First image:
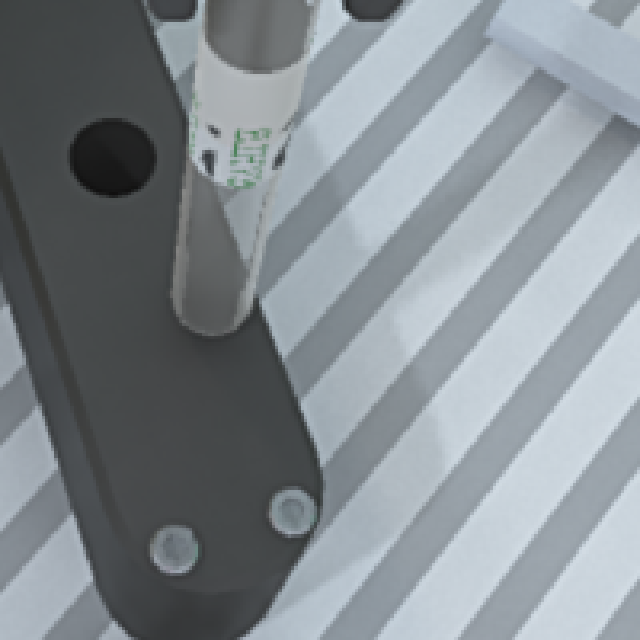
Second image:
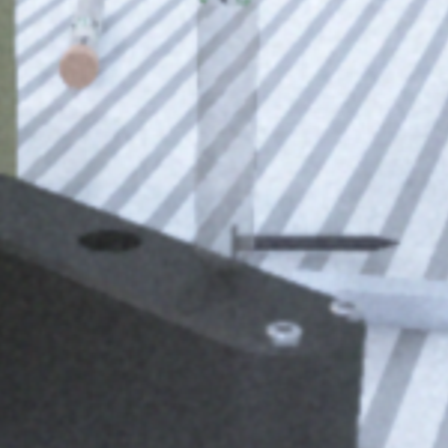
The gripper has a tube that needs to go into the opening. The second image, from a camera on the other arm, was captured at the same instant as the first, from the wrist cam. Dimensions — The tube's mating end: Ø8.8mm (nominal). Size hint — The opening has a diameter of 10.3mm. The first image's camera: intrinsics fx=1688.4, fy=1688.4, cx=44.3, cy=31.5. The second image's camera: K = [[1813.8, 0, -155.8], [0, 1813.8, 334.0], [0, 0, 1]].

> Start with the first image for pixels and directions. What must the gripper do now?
Shift the tube 0.014 m left and 0.017 m away from the camera. Then slide it straight in.
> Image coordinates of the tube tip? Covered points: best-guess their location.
(209, 308)
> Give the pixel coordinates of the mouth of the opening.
(112, 157)
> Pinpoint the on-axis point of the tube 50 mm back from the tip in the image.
(244, 104)
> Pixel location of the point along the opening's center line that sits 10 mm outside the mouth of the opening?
(115, 119)
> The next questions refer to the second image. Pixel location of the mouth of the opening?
(110, 241)
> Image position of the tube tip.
(223, 269)
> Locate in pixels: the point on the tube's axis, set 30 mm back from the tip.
(227, 82)
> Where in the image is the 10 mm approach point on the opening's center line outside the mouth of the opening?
(111, 182)
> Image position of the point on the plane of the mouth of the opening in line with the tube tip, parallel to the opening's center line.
(223, 270)
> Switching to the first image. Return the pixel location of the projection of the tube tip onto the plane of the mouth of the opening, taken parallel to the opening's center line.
(209, 308)
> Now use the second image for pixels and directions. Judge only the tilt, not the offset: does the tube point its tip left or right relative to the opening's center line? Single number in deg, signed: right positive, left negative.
1
